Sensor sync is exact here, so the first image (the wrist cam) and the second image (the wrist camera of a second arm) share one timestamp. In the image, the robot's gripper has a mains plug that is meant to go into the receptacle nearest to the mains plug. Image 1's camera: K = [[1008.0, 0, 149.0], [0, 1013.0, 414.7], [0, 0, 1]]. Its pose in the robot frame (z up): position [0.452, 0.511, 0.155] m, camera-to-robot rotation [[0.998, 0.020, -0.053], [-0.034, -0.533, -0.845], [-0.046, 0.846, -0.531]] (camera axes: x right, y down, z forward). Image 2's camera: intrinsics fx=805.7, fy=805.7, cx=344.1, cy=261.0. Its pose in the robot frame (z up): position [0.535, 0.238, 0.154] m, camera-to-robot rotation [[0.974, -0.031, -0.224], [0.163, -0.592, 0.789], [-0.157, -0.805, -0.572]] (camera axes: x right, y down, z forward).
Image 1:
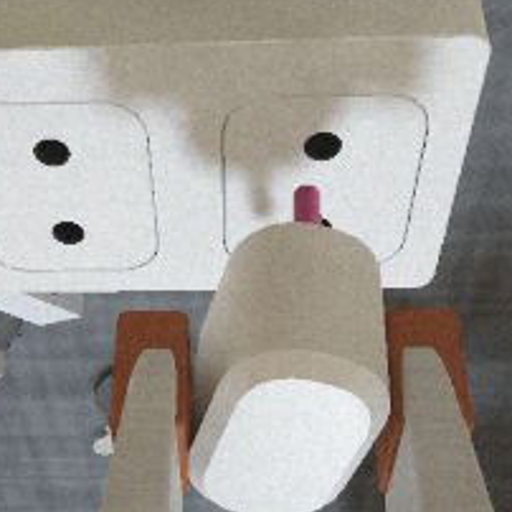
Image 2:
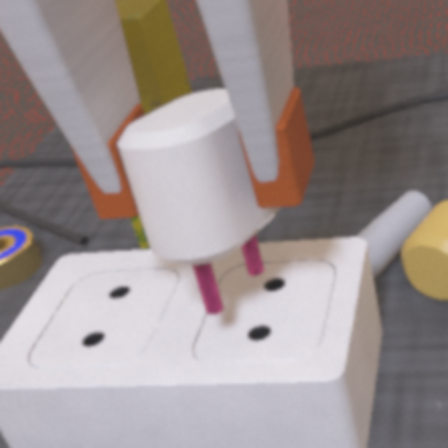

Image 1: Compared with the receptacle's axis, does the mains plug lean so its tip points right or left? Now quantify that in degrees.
1.8° right
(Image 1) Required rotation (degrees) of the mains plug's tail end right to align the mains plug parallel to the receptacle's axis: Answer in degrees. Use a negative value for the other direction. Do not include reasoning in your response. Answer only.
+1.8
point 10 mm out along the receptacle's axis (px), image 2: [258, 276]
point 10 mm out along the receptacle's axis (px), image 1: [321, 235]
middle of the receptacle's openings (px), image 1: [318, 189]
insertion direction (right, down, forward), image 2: [0.16, 0.81, 0.57]
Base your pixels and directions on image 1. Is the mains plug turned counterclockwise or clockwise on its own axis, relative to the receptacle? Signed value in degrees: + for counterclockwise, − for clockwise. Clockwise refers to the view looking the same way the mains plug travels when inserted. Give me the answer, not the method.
-16.8
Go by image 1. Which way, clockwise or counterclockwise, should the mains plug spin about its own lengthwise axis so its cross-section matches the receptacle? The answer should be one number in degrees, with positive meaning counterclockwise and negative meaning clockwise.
+16.8
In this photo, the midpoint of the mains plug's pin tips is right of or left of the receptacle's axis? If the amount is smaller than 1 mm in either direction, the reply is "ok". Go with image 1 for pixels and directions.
left
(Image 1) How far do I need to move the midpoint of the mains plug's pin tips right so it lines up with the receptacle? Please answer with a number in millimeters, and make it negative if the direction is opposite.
+6
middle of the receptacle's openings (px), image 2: [267, 307]
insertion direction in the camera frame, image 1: [0.05, -0.85, 0.53]
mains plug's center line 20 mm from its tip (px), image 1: [285, 322]
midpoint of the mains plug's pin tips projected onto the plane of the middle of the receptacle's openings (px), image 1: [285, 203]
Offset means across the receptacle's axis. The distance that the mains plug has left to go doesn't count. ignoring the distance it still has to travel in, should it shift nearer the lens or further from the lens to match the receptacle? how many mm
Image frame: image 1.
nearer the lens, 3 mm
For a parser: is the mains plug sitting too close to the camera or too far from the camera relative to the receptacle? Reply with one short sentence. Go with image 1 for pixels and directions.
It is too far from the camera.
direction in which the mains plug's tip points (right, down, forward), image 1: [0.10, -0.75, 0.65]
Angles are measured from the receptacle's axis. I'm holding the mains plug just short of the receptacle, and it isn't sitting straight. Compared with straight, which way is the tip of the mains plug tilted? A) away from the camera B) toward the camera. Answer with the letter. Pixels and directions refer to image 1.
A
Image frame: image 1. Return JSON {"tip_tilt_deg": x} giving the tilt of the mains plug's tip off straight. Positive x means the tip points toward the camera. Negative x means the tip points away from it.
{"tip_tilt_deg": -9.3}
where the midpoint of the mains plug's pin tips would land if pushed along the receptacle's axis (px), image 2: [244, 316]
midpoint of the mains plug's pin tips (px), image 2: [236, 291]
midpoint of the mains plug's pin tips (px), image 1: [287, 238]
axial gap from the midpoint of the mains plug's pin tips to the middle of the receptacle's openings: 8 mm
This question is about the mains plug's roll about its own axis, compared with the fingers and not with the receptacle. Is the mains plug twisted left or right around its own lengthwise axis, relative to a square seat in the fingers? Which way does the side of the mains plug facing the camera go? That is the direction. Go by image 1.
right
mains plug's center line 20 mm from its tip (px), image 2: [216, 217]
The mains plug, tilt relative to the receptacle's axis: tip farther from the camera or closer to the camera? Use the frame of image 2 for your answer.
closer
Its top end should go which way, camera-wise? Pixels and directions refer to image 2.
Toward the camera.
